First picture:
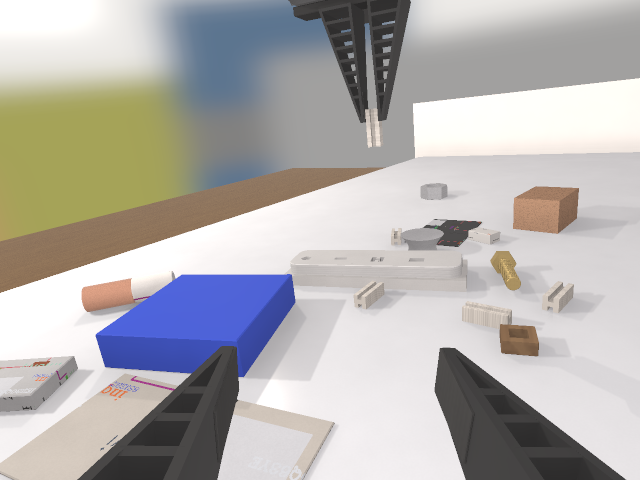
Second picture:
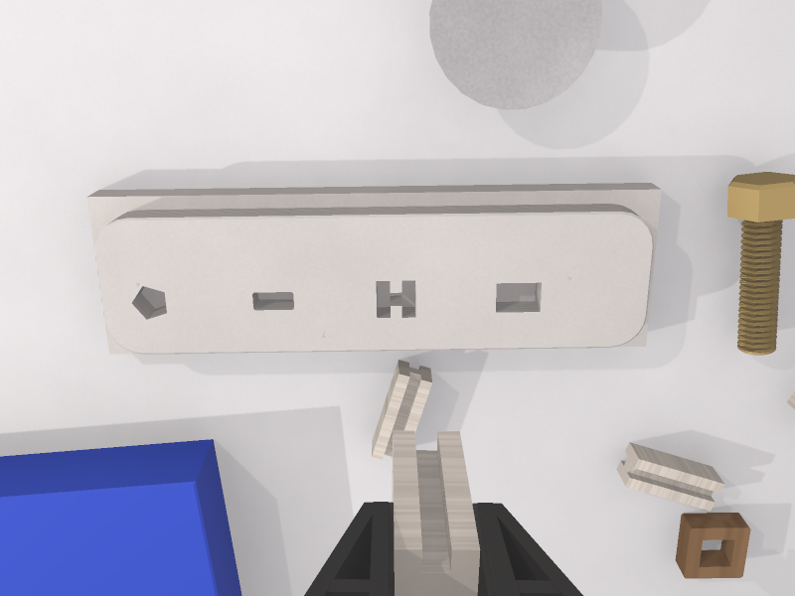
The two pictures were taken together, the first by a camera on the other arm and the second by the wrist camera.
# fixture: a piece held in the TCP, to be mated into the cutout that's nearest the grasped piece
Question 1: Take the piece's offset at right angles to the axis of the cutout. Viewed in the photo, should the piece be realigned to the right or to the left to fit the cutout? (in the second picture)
Left
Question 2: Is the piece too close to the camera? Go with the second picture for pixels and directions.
Yes.
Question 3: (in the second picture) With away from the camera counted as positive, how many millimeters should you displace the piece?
6 mm
